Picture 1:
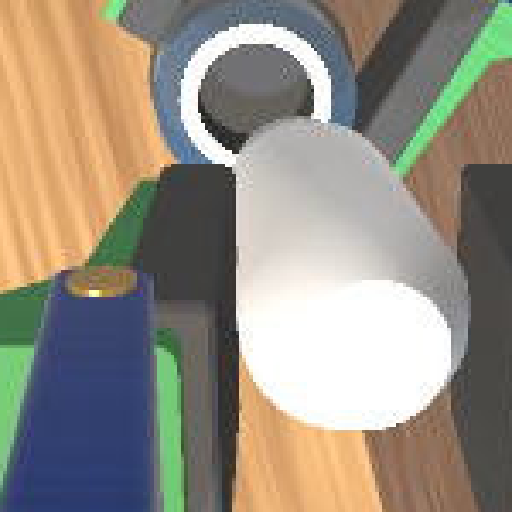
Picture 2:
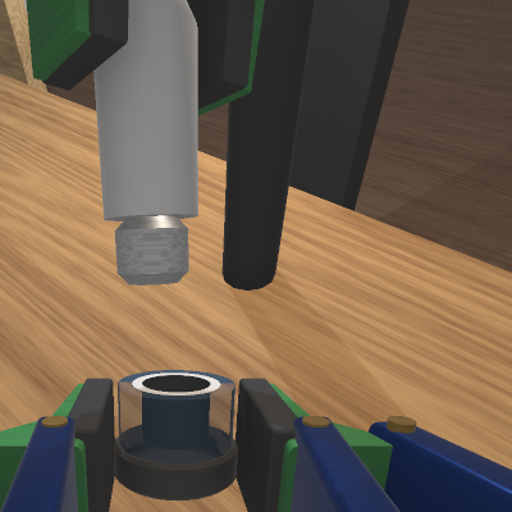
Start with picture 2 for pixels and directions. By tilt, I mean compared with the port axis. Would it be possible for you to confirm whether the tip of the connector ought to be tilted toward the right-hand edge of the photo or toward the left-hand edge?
It ought to be tilted toward the left-hand edge.
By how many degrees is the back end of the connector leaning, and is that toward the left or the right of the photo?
2°, toward the left.
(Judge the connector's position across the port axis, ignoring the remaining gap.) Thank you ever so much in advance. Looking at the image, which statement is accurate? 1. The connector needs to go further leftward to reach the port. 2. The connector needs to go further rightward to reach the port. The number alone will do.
2
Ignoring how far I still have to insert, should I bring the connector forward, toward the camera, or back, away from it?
I should bring it forward.
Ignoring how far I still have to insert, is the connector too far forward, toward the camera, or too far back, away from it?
It's too far back.
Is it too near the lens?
No
